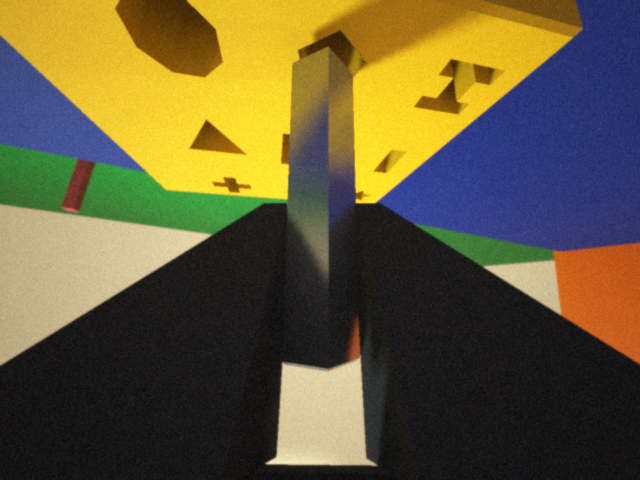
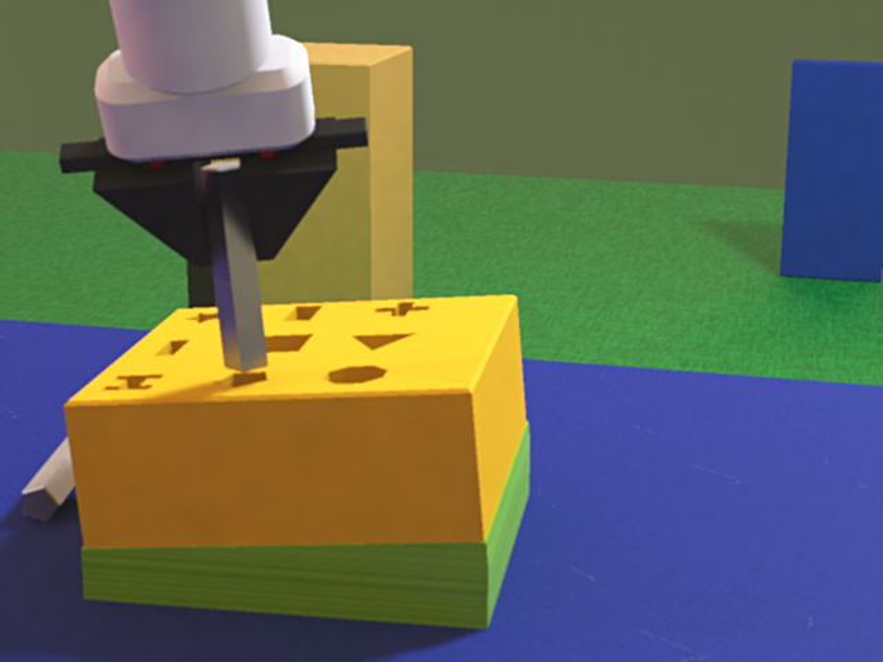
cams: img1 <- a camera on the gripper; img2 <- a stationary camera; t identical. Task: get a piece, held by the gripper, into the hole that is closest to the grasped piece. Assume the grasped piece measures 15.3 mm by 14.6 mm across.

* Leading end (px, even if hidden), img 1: [321, 75]
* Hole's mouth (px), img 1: [330, 67]
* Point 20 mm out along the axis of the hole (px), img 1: [331, 132]
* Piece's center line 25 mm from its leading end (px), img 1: [320, 163]
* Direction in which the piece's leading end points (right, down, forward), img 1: [0.01, -0.98, 0.20]
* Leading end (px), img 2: [248, 365]
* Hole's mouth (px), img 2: [242, 378]
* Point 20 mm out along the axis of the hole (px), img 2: [236, 321]
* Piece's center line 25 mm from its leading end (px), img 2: [239, 293]
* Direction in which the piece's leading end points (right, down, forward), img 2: [0.08, 0.96, 0.26]
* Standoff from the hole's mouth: 5 mm
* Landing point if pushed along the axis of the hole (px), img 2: [250, 379]
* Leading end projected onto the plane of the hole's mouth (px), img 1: [321, 59]
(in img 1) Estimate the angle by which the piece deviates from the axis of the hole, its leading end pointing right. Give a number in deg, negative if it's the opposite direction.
0
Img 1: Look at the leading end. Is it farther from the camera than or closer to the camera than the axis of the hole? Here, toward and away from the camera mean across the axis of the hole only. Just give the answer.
Closer
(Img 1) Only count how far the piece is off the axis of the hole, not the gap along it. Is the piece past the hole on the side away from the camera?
No
